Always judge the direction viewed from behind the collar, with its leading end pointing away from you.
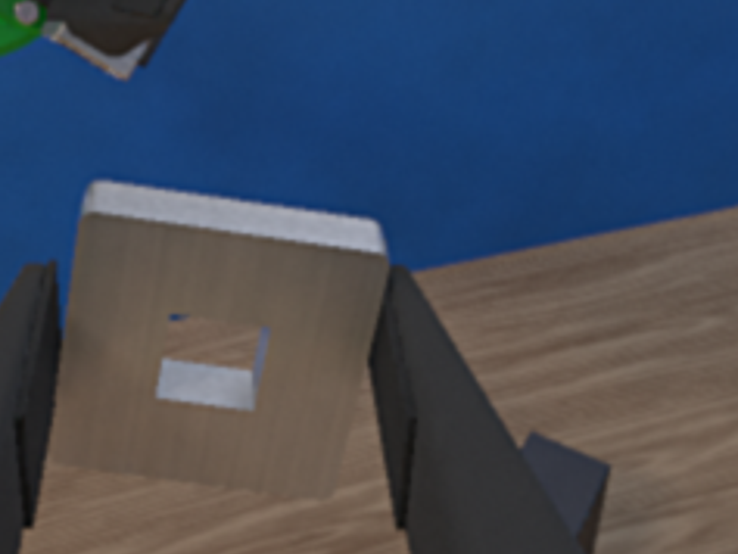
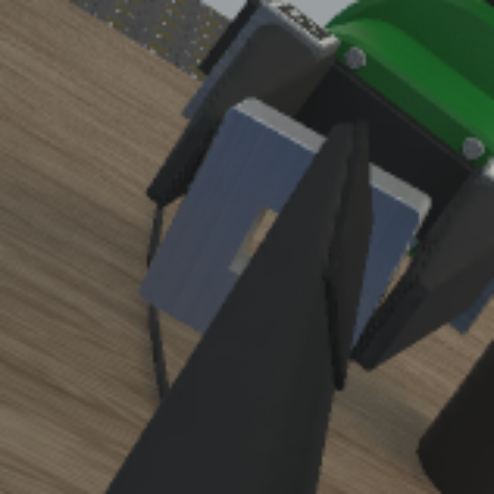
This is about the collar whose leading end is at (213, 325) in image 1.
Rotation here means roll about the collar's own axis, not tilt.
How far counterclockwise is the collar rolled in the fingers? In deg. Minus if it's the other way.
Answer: -9
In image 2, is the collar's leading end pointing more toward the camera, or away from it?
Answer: toward
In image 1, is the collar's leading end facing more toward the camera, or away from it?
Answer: away
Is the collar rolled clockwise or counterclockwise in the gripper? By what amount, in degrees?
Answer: 9° clockwise
